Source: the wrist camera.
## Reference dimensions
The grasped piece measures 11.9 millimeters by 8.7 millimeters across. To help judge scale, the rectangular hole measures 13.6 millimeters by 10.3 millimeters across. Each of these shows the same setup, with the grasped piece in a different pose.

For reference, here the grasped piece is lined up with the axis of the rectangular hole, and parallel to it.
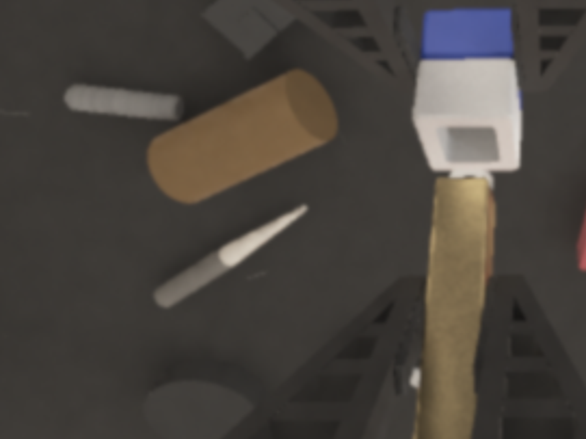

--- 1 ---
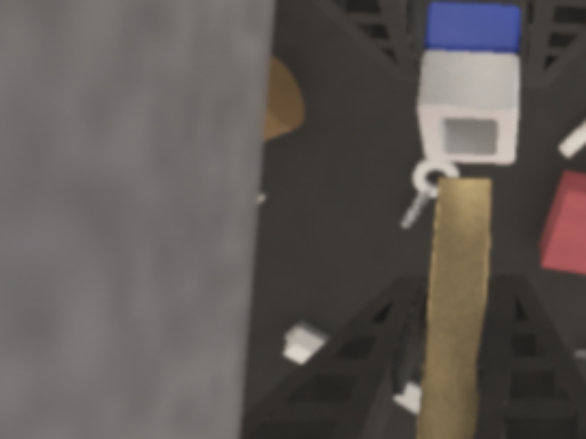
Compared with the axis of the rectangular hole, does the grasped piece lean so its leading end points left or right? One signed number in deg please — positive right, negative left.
0
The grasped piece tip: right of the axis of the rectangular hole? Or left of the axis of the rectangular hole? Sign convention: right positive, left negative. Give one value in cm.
0.0
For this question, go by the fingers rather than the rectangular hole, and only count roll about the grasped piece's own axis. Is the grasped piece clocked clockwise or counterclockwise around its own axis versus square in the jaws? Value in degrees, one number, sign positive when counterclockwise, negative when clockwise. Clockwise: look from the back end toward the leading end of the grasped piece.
-5
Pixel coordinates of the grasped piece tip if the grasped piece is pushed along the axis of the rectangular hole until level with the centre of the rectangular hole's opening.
[469, 136]

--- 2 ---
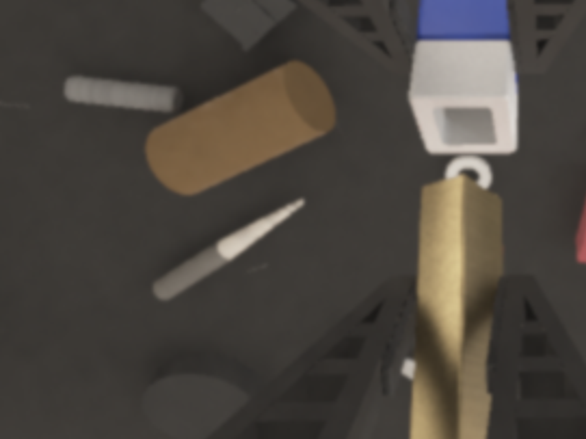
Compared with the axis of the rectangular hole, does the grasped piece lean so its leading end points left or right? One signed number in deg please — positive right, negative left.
-3
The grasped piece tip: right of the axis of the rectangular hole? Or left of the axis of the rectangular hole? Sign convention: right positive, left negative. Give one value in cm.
0.0
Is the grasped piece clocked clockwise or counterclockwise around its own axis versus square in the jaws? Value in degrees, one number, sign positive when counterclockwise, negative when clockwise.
28
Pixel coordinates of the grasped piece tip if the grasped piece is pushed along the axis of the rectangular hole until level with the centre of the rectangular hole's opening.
[466, 131]

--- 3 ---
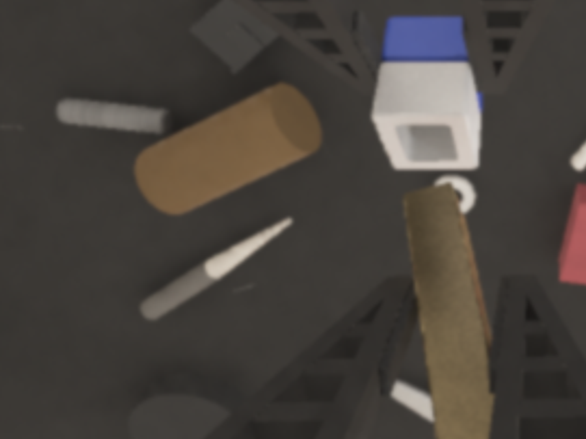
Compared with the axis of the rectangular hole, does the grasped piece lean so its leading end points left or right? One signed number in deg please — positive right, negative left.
-11
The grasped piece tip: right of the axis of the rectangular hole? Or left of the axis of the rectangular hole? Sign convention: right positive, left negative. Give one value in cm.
0.2
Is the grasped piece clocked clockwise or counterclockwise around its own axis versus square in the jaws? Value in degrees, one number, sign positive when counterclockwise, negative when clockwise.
7
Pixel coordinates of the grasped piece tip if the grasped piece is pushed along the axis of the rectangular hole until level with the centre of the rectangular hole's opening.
[440, 143]

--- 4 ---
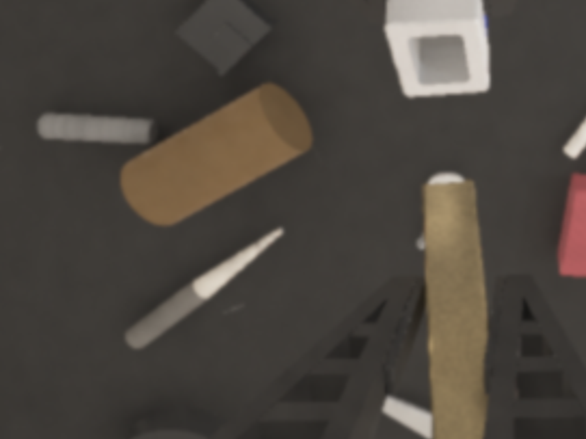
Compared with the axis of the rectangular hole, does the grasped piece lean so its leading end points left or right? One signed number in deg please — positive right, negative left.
-4
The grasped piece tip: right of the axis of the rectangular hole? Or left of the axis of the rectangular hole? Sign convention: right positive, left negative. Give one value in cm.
0.2
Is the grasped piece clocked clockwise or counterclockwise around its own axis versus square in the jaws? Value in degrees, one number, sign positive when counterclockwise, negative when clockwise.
-5
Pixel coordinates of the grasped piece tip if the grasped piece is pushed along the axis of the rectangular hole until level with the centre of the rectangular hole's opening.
[450, 90]

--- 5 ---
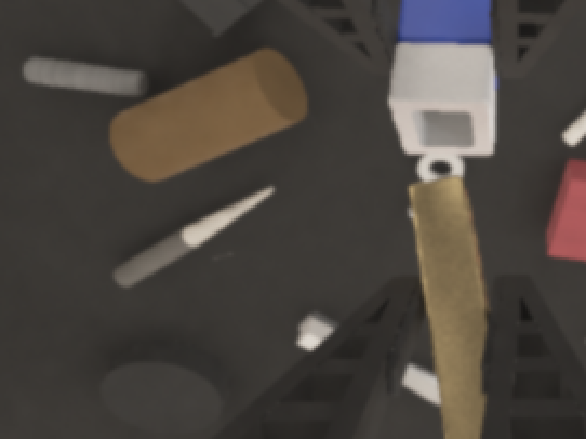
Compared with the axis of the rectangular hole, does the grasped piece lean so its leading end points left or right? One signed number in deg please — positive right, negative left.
-13
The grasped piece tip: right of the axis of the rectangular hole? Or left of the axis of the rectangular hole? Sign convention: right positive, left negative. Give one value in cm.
0.0
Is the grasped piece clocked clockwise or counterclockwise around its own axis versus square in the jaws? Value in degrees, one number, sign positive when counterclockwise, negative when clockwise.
0
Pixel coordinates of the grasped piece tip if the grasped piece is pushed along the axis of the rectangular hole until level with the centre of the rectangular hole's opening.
[444, 130]

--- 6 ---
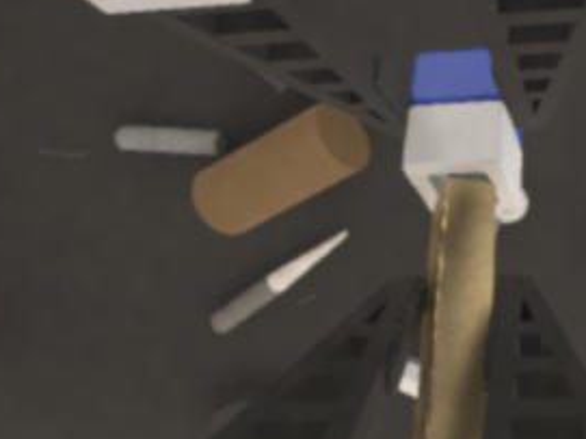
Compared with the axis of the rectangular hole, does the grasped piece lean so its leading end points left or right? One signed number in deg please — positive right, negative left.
0
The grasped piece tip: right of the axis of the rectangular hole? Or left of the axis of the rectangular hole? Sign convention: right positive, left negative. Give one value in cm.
0.0
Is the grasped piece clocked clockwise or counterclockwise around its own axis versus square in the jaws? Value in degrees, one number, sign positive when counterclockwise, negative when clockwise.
-19
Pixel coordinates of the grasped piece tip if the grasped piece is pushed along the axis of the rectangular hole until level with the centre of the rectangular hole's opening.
[464, 189]

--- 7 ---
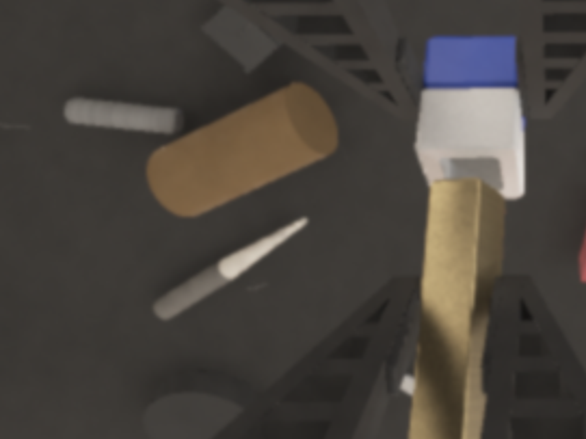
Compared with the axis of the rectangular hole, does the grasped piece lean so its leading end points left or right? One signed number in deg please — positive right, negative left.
0
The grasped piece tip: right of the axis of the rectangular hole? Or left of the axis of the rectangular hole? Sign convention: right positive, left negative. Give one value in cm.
0.0
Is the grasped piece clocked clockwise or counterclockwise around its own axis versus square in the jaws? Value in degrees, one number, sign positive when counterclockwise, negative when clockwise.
16
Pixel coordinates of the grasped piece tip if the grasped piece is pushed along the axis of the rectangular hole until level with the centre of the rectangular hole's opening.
[470, 164]
